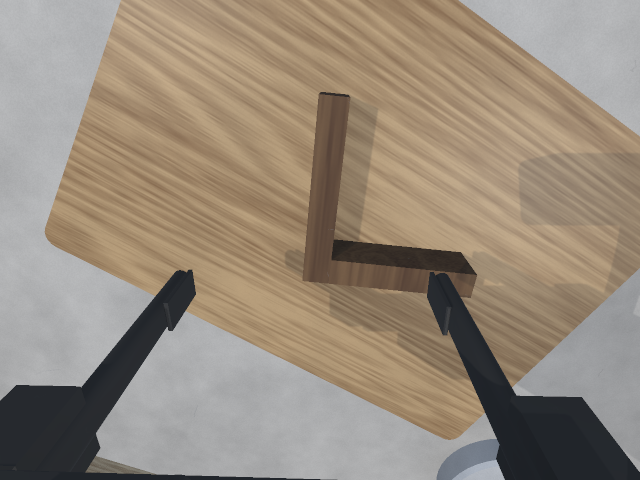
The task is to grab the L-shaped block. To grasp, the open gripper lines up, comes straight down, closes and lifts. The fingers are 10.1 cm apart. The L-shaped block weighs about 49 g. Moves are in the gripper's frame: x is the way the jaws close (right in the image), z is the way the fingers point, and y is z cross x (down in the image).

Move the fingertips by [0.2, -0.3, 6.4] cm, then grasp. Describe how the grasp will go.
It's held firmly, and lifts cleanly.

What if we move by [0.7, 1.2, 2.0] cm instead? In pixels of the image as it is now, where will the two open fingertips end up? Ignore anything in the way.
[224, 284] and [430, 286]

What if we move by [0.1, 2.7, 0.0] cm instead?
[204, 333] and [423, 336]

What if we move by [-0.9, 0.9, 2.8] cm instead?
[197, 271] and [395, 273]

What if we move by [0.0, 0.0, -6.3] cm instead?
[121, 389] and [478, 397]

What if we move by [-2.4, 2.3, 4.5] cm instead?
[184, 278] and [362, 280]

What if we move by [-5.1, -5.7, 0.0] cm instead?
[43, 150] and [306, 150]

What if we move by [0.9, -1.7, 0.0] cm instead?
[210, 246] and [454, 248]

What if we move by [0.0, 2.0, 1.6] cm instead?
[210, 301] and [416, 304]
